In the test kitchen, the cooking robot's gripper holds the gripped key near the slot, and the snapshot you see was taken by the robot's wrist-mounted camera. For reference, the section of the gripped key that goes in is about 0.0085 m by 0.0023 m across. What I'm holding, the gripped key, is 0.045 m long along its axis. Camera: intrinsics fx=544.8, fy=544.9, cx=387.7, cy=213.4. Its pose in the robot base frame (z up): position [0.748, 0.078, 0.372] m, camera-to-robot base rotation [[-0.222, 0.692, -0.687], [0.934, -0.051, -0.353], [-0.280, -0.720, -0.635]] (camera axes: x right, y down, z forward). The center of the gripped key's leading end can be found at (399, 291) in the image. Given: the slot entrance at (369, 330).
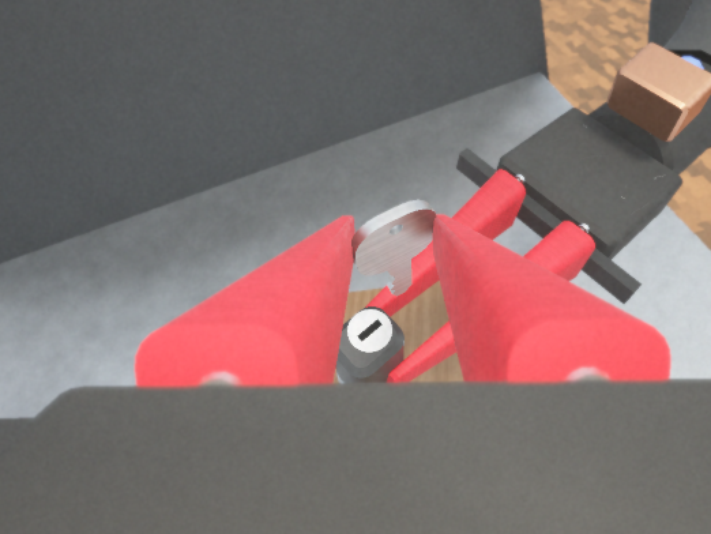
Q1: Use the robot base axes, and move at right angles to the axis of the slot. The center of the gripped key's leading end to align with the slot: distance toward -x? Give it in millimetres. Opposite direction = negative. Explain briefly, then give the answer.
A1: Move to the right ≈ -10.1 mm, along [-0.28, 0.93, -0.25]
Move away from the viewer ≈ -8.2 mm, along [-0.94, -0.21, 0.27]
x: -10.1 × -0.28 + -8.2 × -0.94 = 10.5 mm
Answer: -10.5

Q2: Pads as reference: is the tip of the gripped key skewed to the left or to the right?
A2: Right

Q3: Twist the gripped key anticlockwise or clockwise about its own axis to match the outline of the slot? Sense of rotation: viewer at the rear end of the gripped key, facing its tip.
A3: Anticlockwise

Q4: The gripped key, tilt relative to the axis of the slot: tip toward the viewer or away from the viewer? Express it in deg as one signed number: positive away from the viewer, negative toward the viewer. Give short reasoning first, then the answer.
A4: Tip at (399, 291)
30 mm back along its center line: (394, 245)
If it were straight, that would be at (398, 244)
The difference has a component of 0.7 px toward the viewer
At about 3.21 px/mm, that's 0.7 / 3.21 = 0.2 mm
Its rear end leans asin(0.2 / 30) = 0° that way
Answer: 0

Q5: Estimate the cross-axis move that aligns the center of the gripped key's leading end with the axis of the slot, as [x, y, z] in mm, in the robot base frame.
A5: [10.5, -7.7, 0.3]

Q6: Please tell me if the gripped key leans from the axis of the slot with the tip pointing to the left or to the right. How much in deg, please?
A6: 2° right

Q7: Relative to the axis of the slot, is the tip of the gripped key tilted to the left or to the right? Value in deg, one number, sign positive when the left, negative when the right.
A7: -2

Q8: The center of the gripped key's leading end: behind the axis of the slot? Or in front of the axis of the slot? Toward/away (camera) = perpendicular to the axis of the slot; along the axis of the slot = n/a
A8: Behind

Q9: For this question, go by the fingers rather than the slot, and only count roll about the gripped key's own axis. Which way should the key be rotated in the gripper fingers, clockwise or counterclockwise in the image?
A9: Clockwise

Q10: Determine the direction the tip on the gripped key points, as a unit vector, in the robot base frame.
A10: [-0.22, -0.27, -0.94]

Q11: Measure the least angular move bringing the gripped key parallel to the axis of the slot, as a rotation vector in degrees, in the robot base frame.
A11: [-2, -1, 1]

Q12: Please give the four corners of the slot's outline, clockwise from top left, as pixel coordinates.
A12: (356, 336), (377, 318), (382, 324), (362, 342)

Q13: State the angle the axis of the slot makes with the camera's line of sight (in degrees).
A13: 21

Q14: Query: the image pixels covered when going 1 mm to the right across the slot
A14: 3.1

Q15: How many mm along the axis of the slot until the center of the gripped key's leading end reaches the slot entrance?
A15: 10.3 mm

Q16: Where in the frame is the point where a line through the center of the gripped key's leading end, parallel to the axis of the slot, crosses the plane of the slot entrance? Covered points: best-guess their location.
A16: (399, 304)

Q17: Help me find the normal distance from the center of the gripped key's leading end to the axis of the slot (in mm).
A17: 13.0
